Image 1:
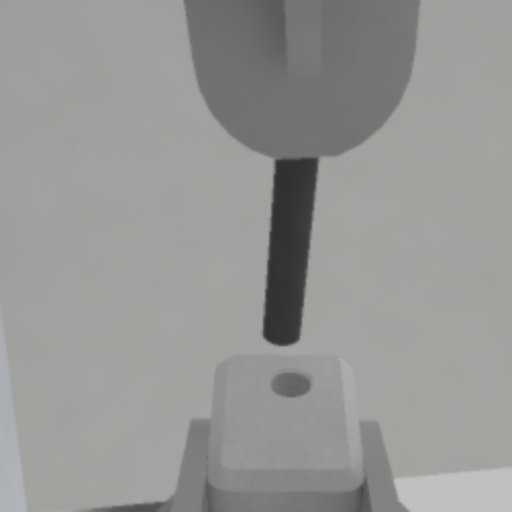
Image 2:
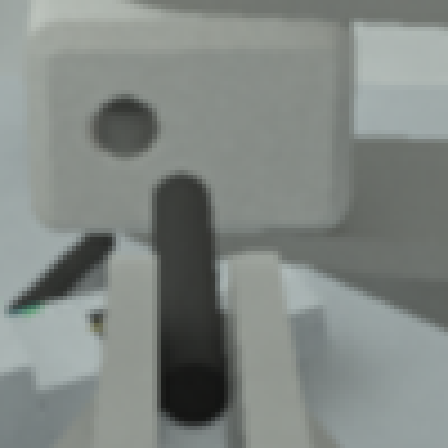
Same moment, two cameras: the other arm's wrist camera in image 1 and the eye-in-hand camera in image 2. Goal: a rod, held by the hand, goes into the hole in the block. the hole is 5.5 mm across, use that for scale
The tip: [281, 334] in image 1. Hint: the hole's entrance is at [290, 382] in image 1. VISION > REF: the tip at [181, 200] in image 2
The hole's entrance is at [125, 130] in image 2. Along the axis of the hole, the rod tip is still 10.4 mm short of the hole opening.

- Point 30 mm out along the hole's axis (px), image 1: [296, 162]
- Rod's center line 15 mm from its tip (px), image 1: [291, 221]
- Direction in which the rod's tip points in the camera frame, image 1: [-0.06, 0.74, 0.67]
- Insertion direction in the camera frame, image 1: [0.00, 0.75, 0.66]
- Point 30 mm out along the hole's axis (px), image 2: [120, 308]
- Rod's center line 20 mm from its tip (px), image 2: [188, 312]
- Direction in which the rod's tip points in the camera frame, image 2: [0.00, -0.43, 0.90]
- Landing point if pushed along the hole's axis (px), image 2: [179, 145]
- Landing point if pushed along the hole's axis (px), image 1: [280, 402]
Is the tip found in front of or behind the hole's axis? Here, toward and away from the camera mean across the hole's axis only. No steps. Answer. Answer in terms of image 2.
Behind
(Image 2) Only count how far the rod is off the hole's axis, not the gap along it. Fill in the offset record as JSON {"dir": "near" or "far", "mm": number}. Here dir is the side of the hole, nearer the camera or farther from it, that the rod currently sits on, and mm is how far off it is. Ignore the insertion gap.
{"dir": "far", "mm": 1.3}
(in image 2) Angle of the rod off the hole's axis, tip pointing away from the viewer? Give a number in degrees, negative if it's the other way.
+3
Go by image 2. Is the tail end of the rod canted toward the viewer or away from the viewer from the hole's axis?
Toward
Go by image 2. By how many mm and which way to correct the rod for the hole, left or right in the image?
4.4 mm left
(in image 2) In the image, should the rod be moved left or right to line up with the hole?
Left
